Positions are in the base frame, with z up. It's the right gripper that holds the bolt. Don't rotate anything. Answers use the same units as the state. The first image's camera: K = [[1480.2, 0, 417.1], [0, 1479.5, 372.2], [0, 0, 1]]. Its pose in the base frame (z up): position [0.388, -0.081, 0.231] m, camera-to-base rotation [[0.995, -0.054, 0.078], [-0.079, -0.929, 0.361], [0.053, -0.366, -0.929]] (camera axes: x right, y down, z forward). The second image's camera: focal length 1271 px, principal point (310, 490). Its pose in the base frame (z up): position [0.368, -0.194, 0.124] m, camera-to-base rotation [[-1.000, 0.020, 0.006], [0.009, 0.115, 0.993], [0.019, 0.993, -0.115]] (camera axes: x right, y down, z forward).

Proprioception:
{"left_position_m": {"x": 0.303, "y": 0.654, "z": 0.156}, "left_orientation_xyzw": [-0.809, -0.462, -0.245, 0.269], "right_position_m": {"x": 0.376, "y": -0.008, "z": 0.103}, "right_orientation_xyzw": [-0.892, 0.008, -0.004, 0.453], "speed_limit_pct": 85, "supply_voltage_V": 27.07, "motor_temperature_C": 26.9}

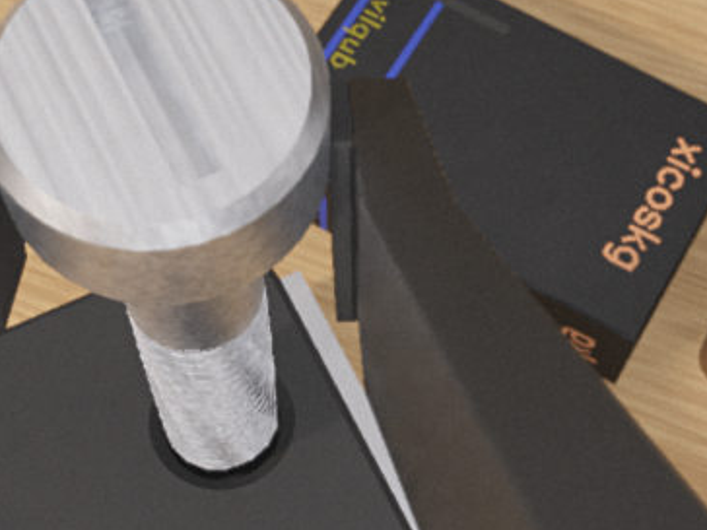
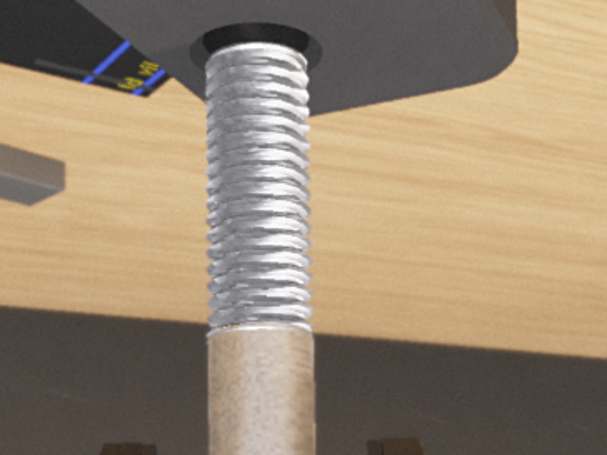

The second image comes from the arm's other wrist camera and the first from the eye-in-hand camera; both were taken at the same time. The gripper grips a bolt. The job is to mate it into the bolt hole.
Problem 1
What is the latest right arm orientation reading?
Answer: [-0.892, 0.008, -0.004, 0.453]

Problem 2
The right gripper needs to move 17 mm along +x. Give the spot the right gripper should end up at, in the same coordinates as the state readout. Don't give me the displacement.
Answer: {"x": 0.393, "y": -0.008, "z": 0.103}

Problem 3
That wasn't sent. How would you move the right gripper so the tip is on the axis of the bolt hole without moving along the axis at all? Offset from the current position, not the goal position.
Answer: {"x": 0.000, "y": 0.000, "z": 0.000}
